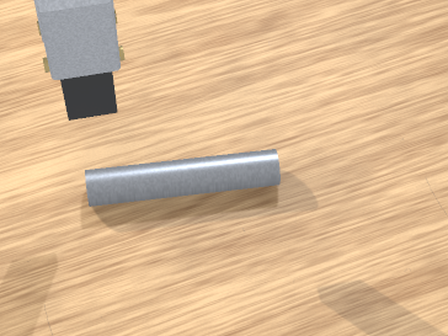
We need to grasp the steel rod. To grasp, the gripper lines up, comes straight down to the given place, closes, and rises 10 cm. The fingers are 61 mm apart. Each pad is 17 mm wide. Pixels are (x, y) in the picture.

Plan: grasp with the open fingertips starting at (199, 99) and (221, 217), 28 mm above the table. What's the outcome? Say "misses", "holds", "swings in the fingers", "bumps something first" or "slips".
misses
